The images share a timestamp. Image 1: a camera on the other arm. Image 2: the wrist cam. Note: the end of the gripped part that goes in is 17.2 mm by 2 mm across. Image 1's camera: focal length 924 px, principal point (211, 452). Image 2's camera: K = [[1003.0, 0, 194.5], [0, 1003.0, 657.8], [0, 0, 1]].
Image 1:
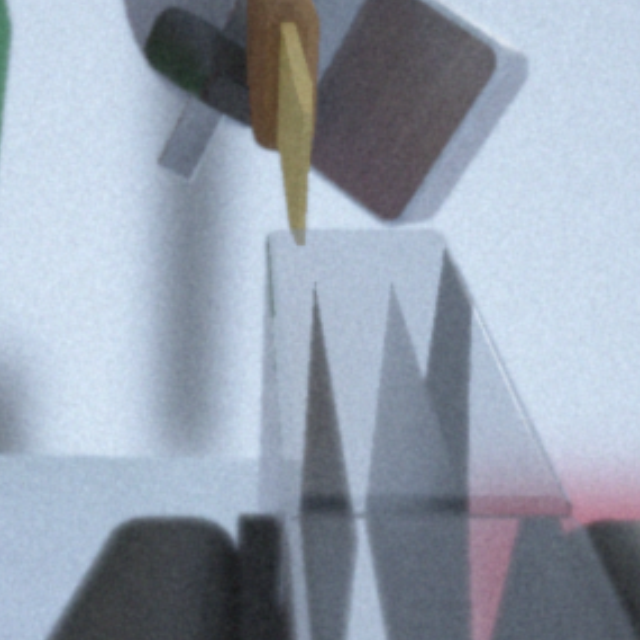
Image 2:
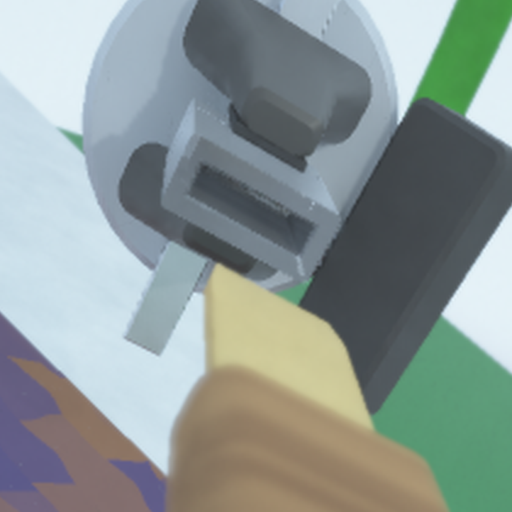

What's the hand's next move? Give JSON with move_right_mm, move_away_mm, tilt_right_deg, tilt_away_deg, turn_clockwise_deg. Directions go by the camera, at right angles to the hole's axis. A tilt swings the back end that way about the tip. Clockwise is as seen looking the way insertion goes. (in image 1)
{"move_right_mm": -0.3, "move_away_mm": -0.1, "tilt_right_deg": 0, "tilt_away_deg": 0, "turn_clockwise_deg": 0}
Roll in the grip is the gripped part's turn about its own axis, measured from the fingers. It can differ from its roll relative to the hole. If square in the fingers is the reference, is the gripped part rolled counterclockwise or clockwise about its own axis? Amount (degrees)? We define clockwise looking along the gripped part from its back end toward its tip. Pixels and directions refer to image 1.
27.7° clockwise
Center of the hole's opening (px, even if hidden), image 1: (340, 404)
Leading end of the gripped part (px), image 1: (304, 182)
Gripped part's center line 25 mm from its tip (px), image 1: (292, 119)
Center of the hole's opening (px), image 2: (251, 211)
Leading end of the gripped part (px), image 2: (271, 297)
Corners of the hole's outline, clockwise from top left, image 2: (202, 163), (315, 227), (298, 257), (187, 195)
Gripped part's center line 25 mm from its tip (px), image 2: (285, 371)
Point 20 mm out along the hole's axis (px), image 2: (258, 243)
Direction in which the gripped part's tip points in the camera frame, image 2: [0.01, -0.59, 0.81]
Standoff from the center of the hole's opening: 47 mm
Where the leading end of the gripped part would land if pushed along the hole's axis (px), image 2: (252, 209)
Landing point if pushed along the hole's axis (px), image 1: (344, 404)
